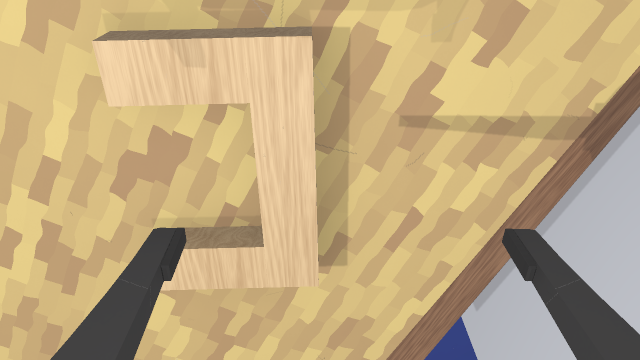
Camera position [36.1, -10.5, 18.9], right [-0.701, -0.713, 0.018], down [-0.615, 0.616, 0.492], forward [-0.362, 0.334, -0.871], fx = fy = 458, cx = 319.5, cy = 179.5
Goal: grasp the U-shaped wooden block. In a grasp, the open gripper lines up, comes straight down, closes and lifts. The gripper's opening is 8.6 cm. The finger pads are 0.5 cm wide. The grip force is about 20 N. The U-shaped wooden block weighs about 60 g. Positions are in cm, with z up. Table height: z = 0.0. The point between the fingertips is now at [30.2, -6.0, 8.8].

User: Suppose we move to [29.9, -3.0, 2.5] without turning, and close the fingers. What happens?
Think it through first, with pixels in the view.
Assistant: Open fingertips: [183, 189] and [391, 191]
Their height above the table: 2.5 cm
Way in: clear.
Between the pads: nothing. They close 0.8 cm short of it.
Answer: The fingers miss it, and close on air.
